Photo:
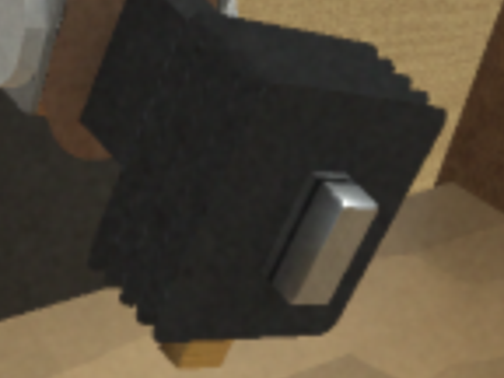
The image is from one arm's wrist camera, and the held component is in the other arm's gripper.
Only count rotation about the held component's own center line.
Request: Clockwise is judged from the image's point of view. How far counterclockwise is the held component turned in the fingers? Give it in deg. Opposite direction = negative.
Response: -6.6
